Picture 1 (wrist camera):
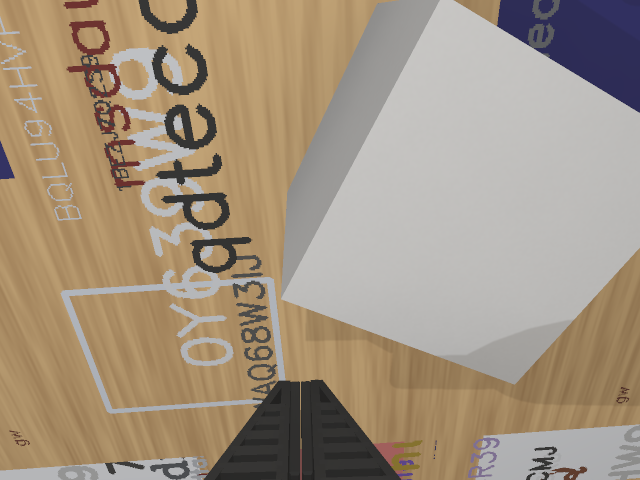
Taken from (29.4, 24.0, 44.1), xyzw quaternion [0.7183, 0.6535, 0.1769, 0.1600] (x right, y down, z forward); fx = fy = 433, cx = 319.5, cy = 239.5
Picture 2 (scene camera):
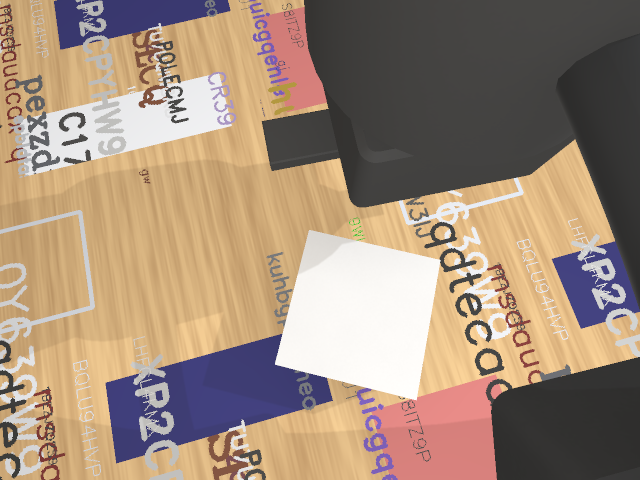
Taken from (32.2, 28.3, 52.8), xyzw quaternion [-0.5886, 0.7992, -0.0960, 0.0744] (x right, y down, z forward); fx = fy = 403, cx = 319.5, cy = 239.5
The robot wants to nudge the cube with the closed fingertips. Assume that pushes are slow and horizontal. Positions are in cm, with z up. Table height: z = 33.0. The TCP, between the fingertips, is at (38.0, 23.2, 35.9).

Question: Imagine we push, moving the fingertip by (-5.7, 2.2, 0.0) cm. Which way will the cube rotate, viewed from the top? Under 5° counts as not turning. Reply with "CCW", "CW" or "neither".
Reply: CW

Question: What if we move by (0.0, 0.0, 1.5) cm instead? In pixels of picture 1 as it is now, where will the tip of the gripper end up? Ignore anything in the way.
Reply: (300, 442)

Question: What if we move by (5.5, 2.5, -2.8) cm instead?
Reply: (381, 432)
